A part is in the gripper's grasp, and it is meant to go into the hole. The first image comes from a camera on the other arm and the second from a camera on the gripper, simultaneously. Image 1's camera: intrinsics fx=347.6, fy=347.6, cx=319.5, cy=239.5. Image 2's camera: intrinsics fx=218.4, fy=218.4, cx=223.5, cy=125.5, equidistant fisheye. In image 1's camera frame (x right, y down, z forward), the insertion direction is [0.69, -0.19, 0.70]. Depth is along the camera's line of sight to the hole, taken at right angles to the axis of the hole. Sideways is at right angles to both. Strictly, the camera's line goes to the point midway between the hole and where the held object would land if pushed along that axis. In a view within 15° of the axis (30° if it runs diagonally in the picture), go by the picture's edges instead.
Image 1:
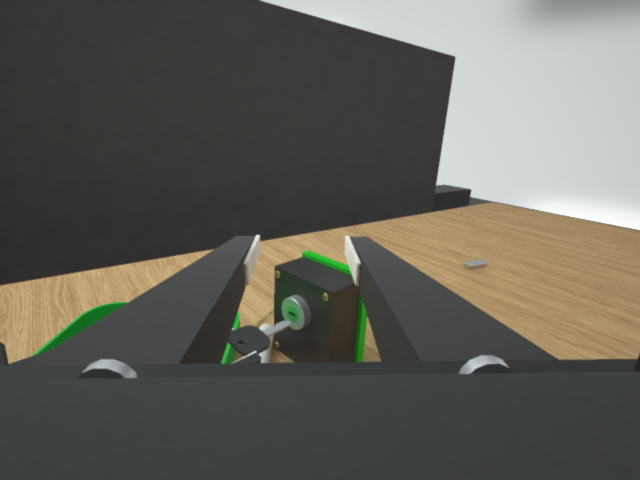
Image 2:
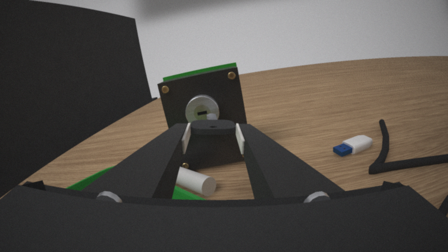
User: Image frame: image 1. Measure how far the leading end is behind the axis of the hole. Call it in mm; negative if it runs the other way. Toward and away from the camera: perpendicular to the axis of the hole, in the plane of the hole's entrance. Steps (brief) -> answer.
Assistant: Image 1: leading end at (289, 321), hole at (292, 314)
Image 2: leading end at (210, 114), hole at (202, 113)
Let g be the gap along the axis, d the offset away from image 1's camera, and s the offset downward in image 1
s ≈ 4.3 mm
In image 1 it looks 4.1 mm out along the axis: 0.81 g + 0.59 d - 0.01 s = 4.1
In image 2 it looks -0.2 mm out along the axis: 0.24 g + 0.86 d + 0.44 s = -0.2
Solving: g = 8.6 mm, d = -4.8 mm
=> -4.8
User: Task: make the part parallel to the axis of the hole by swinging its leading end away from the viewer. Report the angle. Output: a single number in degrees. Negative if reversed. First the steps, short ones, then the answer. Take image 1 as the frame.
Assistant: Leading end at (289, 321)
30 mm back along its center line: (257, 336)
If it were straight, that would be at (255, 337)
The difference has a component of 2.0 px toward the viewer
At about 0.78 px/mm, that's 2.0 / 0.78 = 2.6 mm
Its back end leans asin(2.6 / 30) = 5° that way, so its leading end points away from the viewer
=> -5
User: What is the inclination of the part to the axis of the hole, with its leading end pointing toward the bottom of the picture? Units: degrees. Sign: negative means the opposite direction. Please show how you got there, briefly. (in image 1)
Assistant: Leading end at (289, 321)
30 mm back along its center line: (257, 336)
If it were straight, that would be at (255, 337)
The difference has a component of 0.5 px toward the top of the picture
At about 1.53 px/mm, that's 0.5 / 1.53 = 0.3 mm
Its back end leans asin(0.3 / 30) = 1° that way, so its leading end points toward the bottom of the picture
=> +1
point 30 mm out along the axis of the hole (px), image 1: (260, 328)
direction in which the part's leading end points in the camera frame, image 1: [0.64, -0.15, 0.76]
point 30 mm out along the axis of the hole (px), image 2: (199, 124)
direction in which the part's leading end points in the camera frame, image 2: [-0.09, -0.22, 0.97]
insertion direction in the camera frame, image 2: [-0.05, -0.29, 0.96]
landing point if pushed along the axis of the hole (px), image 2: (210, 111)
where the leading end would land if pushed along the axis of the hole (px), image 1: (298, 317)
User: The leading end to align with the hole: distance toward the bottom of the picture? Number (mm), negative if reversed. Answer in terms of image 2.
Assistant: +0.9
